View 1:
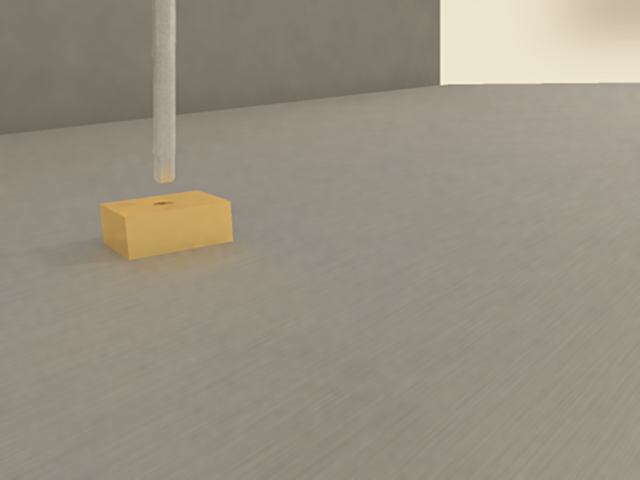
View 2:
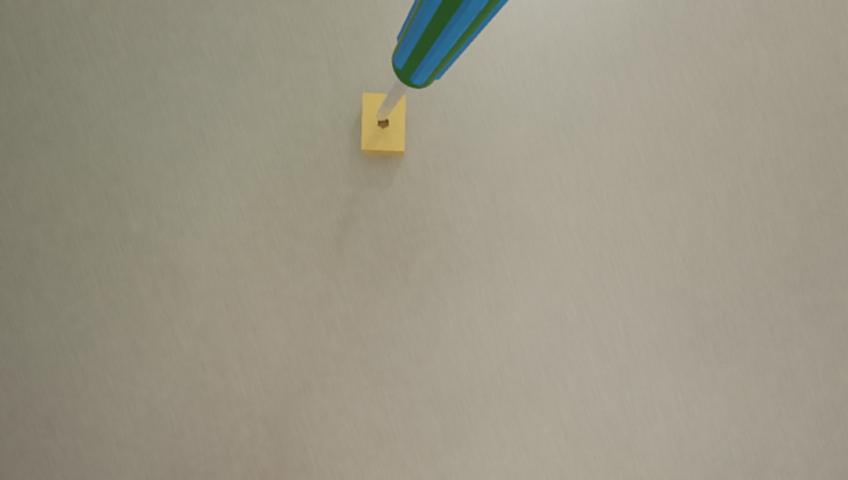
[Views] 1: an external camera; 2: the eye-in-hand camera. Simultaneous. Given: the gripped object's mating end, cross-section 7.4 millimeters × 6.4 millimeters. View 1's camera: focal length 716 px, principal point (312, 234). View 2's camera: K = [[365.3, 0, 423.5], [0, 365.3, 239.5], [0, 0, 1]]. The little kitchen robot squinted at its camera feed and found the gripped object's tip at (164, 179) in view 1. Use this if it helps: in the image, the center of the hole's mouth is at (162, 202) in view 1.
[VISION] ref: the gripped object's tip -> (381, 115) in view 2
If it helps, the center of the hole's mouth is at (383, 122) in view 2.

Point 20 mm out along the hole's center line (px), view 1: (157, 146)
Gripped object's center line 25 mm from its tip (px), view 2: (390, 102)
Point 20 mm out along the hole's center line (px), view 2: (381, 111)
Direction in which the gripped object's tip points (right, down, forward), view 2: [-0.32, -0.01, 0.95]
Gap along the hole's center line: 8 mm
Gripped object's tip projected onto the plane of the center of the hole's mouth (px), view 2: (381, 120)
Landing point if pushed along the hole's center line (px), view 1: (166, 201)
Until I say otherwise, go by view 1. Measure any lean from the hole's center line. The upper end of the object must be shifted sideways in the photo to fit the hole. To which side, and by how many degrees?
Left, 4.5°
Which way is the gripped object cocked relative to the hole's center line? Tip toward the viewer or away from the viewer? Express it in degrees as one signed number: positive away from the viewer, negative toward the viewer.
14.2
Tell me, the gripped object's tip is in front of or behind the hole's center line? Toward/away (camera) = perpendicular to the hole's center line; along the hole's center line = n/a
Behind
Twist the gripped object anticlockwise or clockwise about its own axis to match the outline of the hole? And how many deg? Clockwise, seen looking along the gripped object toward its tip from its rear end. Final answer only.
14.6° anticlockwise
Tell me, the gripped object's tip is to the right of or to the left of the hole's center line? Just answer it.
Right
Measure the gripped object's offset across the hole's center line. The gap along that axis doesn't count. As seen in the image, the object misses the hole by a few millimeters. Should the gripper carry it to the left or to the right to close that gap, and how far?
To the left, 1 mm
